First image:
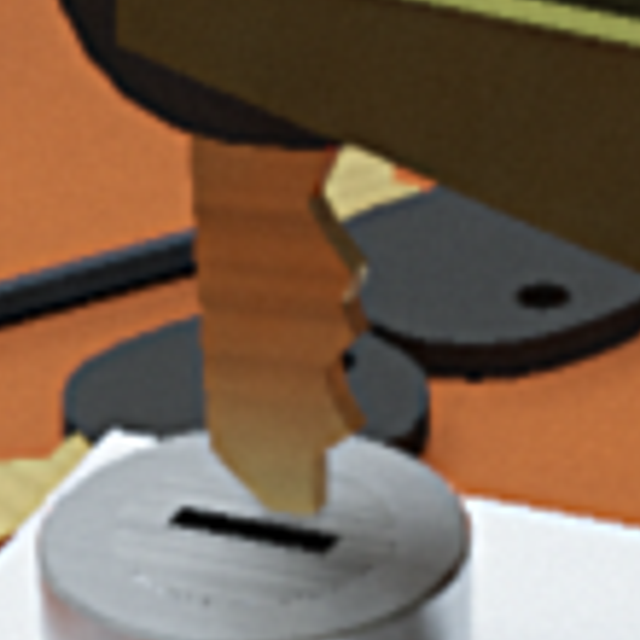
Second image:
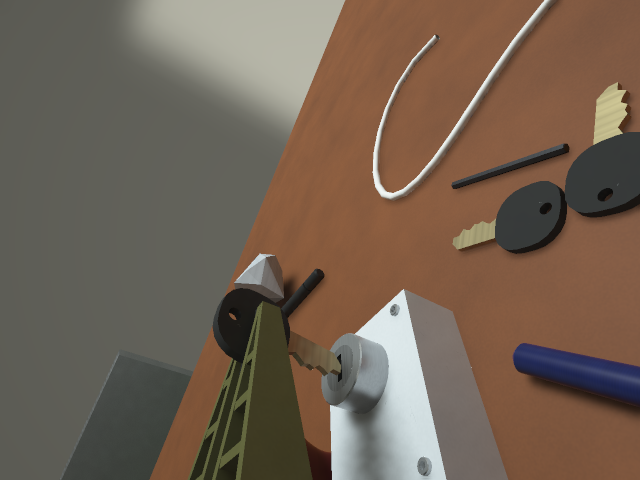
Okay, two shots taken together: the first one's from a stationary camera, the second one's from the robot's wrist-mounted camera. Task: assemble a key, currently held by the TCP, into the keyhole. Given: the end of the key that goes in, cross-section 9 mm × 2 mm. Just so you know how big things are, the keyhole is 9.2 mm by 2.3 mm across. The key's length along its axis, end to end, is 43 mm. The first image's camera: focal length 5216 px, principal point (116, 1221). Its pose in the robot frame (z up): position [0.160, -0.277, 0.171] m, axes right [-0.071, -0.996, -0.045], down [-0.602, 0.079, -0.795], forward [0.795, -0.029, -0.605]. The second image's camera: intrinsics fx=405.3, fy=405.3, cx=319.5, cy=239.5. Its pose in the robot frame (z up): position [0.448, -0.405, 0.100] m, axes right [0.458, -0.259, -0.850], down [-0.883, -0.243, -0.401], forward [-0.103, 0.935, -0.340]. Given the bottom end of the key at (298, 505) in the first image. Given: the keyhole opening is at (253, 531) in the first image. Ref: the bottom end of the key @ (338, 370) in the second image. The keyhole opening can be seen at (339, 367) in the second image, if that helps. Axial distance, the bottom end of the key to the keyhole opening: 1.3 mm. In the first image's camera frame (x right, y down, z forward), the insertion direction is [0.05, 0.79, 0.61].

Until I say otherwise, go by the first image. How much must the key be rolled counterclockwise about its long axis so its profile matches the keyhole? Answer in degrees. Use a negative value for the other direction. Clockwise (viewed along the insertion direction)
1

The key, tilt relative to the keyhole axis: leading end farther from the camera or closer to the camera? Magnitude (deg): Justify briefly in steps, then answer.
If it were straight, the key would be seen about 60° from end-on
It's seen about 67° from end-on
Its rear end leans 67 - 60 = 7° farther from the camera, so its leading end points closer to the camera
=> 7° closer

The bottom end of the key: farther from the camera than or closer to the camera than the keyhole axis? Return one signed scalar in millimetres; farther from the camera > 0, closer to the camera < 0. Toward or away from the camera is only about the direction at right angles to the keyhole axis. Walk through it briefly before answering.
The first image: leading end at (298, 505), keyhole at (253, 531)
The second image: leading end at (338, 370), keyhole at (339, 367)
Let g be the gap along the axis, d the offset away from the first image's camera, and s the offset to the right in the first image
s ≈ 2.4 mm
In the first image it looks 1.2 mm out along the axis: 0.87 g + 0.5 d = 1.2
In the second image it looks 0.9 mm across the axis (down is positive): -0.89 d + 0.46 s = 0.9
Solving: g = 1.2 mm, d = 0.2 mm
=> 0.2
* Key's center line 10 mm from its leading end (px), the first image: (287, 326)
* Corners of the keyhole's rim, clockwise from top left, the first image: (182, 505), (342, 536), (325, 556), (165, 525)
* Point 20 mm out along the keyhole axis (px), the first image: (241, 184)
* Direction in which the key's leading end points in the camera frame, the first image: [0.07, 0.86, 0.51]
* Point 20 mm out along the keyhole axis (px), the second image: (285, 348)
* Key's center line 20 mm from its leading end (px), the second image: (286, 343)
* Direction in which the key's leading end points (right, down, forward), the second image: [0.80, 0.50, 0.33]
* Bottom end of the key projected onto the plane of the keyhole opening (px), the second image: (342, 371)
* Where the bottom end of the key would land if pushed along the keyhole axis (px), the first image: (298, 527)

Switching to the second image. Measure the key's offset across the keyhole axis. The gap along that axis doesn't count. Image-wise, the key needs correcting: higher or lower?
Higher

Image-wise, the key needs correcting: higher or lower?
Higher

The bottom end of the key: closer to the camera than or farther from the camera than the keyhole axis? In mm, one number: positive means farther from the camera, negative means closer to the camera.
-2.2
